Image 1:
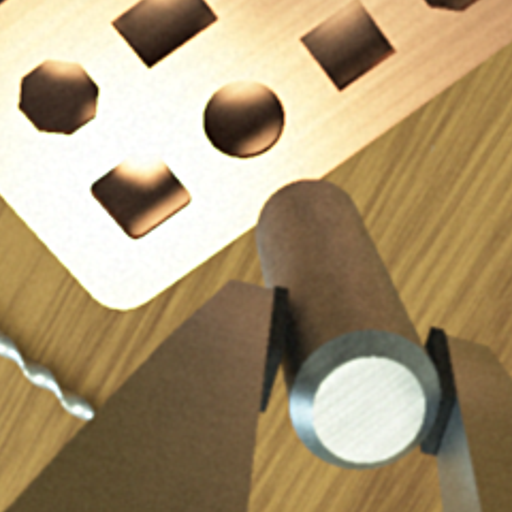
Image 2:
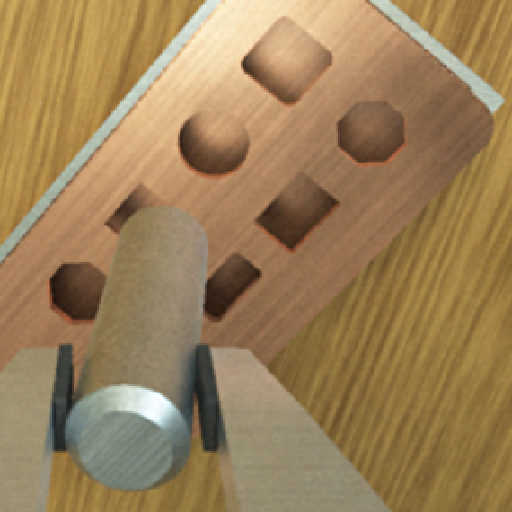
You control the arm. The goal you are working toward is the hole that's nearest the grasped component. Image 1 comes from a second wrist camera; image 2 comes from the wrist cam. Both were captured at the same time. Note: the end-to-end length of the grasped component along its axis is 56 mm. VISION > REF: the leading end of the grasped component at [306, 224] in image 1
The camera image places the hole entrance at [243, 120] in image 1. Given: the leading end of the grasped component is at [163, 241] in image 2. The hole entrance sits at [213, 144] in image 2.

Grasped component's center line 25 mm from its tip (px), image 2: [150, 316]
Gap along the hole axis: 51.5 mm
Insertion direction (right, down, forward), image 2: [0.15, -0.27, 0.95]
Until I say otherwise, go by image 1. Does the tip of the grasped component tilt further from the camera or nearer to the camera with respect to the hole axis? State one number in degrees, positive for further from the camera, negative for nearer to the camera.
6
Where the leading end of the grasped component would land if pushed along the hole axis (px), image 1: [274, 108]
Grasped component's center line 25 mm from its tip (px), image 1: [328, 290]
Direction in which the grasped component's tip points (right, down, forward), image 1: [-0.14, -0.21, 0.97]
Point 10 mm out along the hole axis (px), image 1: [247, 139]
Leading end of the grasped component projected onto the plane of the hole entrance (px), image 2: [190, 159]
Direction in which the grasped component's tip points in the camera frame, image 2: [0.11, -0.36, 0.93]
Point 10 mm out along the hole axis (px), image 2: [210, 156]
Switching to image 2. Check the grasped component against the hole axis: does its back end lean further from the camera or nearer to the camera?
Further
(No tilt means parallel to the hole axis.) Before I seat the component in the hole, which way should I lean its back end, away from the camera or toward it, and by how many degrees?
Toward the camera, by 5 degrees.
